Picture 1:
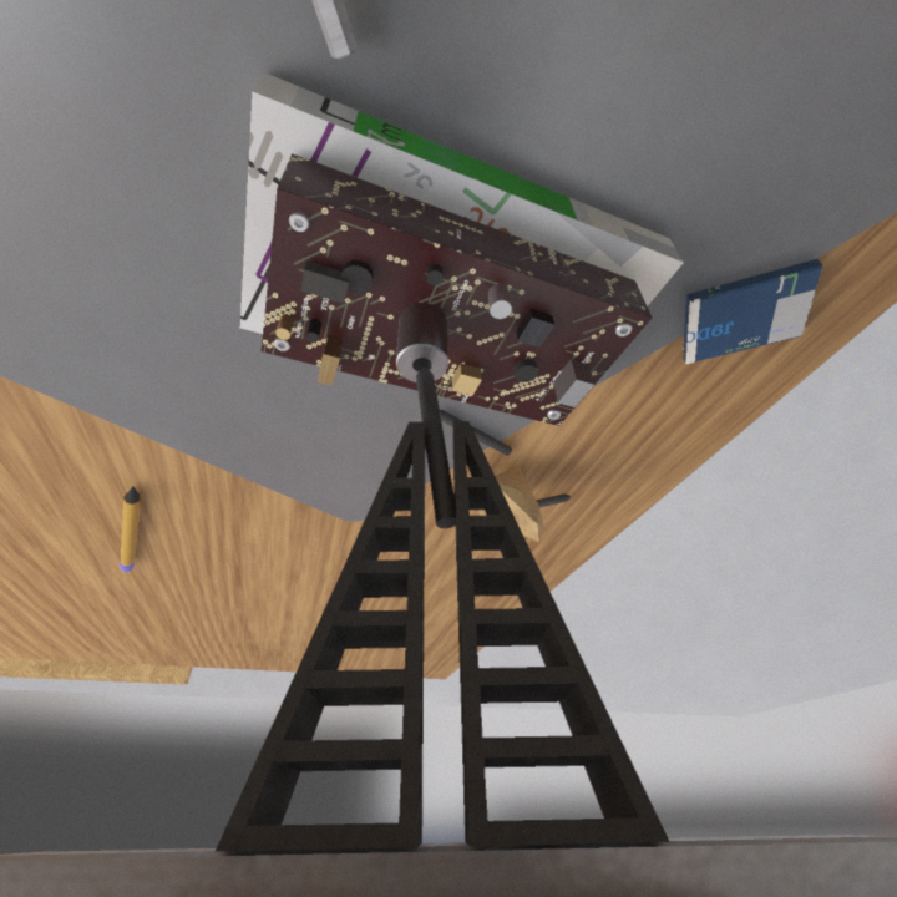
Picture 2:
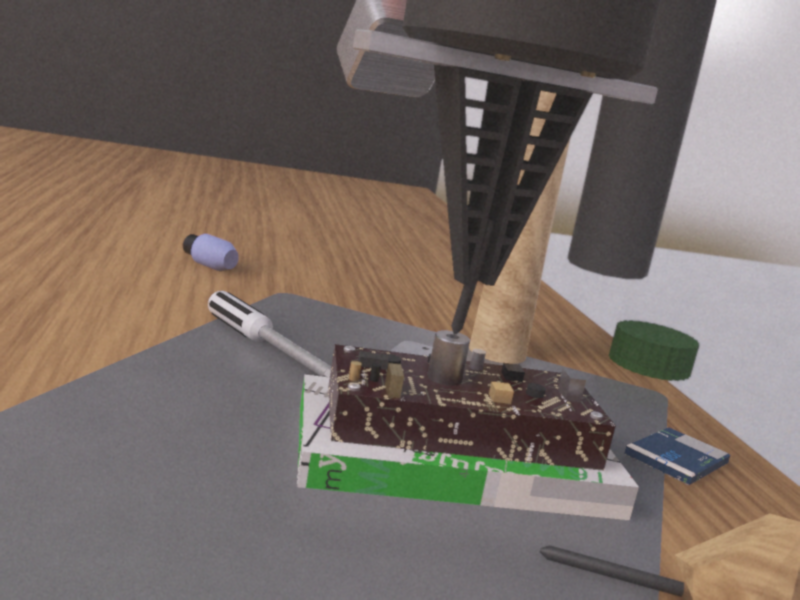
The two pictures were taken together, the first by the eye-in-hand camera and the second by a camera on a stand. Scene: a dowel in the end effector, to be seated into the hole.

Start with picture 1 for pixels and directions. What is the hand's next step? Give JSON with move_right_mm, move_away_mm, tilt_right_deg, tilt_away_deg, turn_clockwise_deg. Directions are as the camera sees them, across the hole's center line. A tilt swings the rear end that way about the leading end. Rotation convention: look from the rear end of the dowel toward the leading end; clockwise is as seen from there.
{"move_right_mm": -0.4, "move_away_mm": -0.4, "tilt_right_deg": -7, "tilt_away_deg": 0, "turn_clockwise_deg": 0}
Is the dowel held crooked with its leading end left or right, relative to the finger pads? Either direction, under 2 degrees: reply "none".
left
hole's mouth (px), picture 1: [422, 365]
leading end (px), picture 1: [423, 369]
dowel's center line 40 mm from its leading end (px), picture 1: [444, 507]
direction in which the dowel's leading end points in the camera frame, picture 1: [-0.13, -0.79, 0.60]
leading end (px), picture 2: [454, 334]
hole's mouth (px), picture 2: [452, 336]
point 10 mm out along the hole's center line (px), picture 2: [458, 310]
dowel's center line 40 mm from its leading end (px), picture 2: [487, 229]
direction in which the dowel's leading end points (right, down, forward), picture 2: [-0.27, 0.94, 0.22]
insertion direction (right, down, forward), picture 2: [-0.17, 0.95, 0.27]
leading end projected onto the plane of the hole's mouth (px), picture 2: [454, 336]
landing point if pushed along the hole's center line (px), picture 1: [423, 366]
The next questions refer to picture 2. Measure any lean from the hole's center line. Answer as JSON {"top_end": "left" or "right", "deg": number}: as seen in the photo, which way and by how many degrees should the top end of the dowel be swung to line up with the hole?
{"top_end": "left", "deg": 6}
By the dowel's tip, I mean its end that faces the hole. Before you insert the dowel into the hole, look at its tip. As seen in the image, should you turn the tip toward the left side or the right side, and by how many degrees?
The right side, 6 degrees
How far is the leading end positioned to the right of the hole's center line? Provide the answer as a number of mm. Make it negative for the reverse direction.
+1
